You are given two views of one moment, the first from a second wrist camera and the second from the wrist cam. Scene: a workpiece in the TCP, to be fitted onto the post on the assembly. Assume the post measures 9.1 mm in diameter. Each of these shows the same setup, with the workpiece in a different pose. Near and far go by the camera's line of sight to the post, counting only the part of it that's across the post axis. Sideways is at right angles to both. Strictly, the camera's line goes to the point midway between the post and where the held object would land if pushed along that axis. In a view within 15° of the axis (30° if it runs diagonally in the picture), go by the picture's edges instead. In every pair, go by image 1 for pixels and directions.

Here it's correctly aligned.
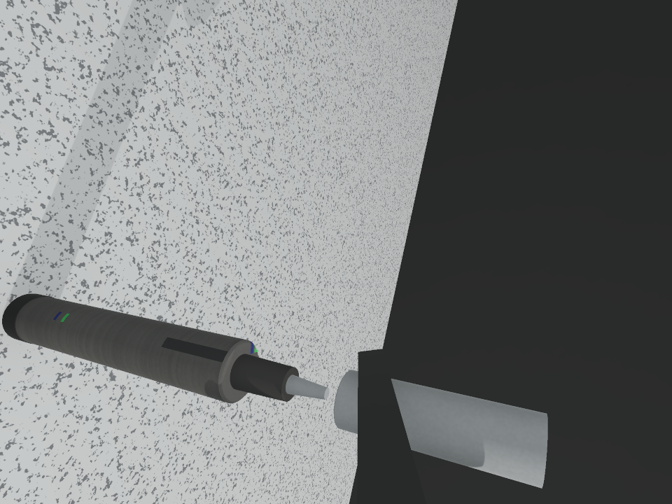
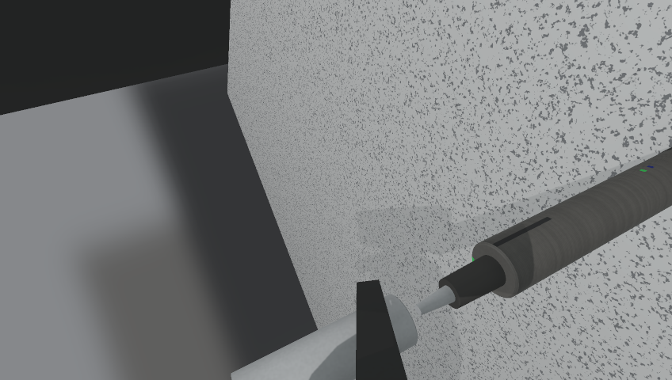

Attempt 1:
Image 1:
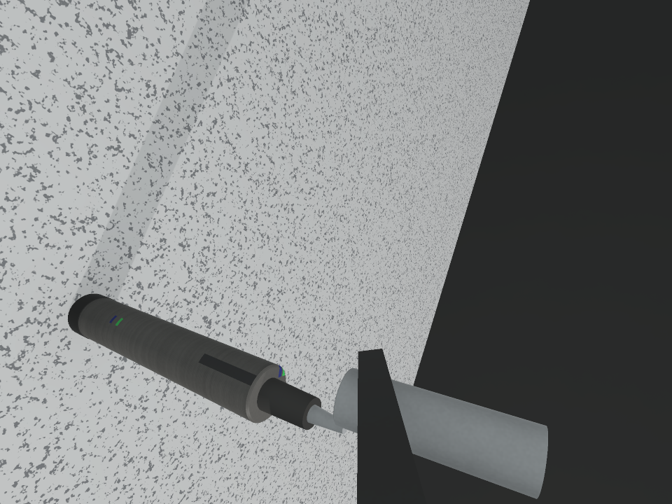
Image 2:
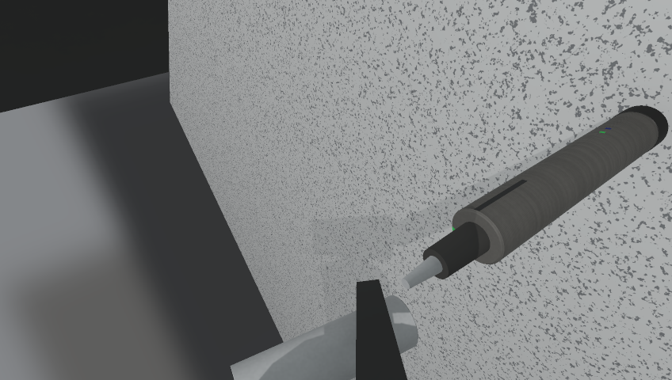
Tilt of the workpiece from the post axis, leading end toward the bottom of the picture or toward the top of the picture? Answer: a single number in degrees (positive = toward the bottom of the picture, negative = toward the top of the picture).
+3
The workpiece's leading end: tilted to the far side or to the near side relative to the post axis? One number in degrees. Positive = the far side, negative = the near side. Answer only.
-8
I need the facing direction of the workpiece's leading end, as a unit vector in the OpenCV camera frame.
[-0.91, -0.17, 0.39]
